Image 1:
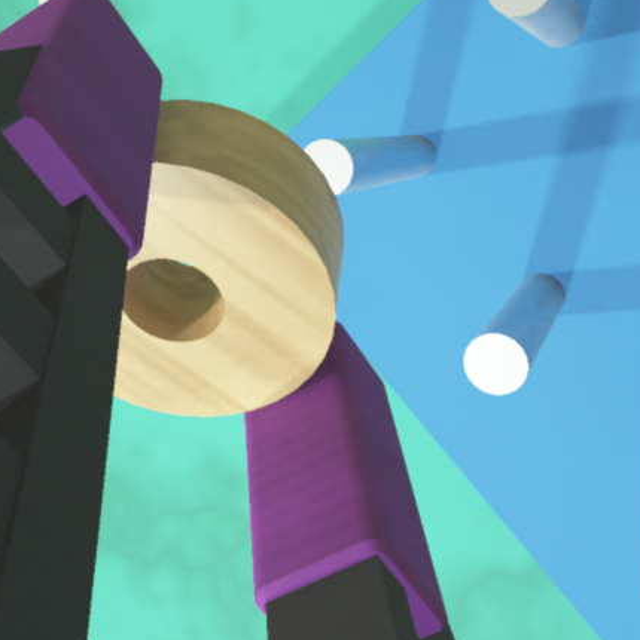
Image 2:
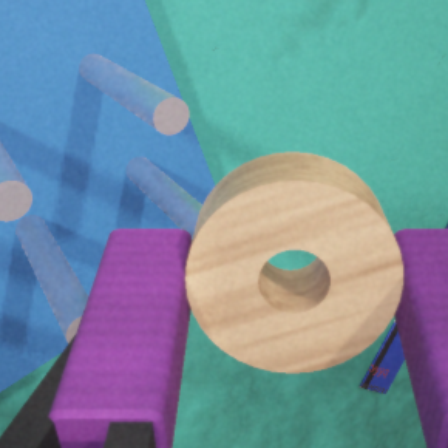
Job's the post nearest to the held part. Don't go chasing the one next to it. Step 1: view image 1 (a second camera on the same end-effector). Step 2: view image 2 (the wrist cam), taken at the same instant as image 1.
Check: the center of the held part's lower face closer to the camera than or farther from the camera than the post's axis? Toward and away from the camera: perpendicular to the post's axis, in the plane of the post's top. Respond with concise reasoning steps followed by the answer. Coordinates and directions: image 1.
Image 1: leading end at (196, 228), post at (324, 168)
Image 2: leading end at (290, 241), post at (171, 116)
Let g be the gap along the axis, d the offset away from image 1's camera, and s the offset downward in image 1
s ≈ 3.5 mm
In image 1 it looks 10.5 mm out along the axis: 0.32 g + 0.95 d - 0.04 s = 10.5
In image 2 it looks 20.0 mm out along the axis: 0.47 g - 0.37 d - 0.8 s = 20.0
Solving: g = 45.3 mm, d = -4.1 mm
Answer: closer

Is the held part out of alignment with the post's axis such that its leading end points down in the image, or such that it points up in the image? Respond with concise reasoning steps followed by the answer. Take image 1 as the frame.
Leading end at (196, 228)
10 mm back along its center line: (167, 311)
If it were straight, that would be at (131, 243)
The difference has a component of 74.5 px down in the image
At about 14.42 px/mm, that's 74.5 / 14.42 = 5.2 mm
Its rear end leans asin(5.2 / 10) = 31° that way, so its leading end points up in the image
Answer: up

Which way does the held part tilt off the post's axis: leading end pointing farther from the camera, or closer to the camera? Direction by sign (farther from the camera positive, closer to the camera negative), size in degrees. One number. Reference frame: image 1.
+7

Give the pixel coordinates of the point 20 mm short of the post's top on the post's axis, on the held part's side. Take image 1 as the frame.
(263, 177)

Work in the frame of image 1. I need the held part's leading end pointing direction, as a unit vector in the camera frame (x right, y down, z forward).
[0.19, -0.56, 0.80]

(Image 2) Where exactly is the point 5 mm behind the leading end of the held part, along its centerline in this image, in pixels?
(292, 262)

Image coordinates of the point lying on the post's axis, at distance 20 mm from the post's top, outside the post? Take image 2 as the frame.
(223, 148)

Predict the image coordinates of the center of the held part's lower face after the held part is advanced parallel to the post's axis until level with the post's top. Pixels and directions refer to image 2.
(150, 137)

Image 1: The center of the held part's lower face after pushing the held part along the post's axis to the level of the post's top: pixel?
(361, 190)

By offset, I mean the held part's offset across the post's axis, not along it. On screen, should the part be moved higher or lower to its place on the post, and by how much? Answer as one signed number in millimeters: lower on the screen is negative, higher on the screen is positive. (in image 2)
+3.2 mm

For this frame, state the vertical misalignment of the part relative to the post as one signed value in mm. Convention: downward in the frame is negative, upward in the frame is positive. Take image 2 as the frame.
-3.2 mm

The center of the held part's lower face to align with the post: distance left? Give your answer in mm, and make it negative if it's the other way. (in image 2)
-4.3

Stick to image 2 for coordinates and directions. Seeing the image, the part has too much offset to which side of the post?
The left
